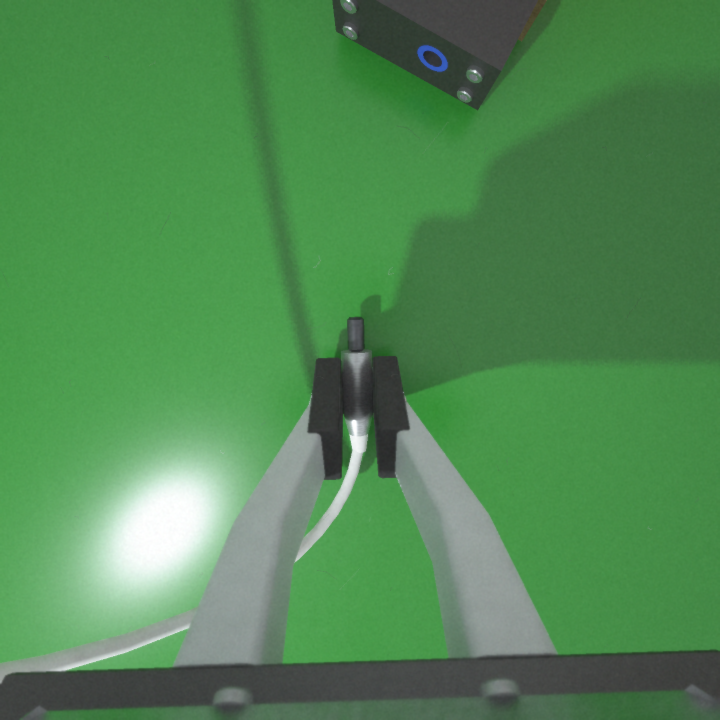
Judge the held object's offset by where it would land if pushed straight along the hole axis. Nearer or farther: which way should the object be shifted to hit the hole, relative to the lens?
Nearer

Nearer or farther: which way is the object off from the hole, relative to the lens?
Farther

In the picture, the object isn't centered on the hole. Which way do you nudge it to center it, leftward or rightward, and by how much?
Leftward, 13.4 mm

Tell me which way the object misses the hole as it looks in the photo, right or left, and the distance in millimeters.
Right, 13.4 millimeters

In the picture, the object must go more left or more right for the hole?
More left

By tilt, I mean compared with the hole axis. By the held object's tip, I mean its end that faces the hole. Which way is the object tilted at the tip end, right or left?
Left

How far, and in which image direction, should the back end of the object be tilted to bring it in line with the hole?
28.7° to the left

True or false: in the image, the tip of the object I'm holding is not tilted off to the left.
False

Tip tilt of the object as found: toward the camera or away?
As found, the tip is tilted 2.5° away from the camera.
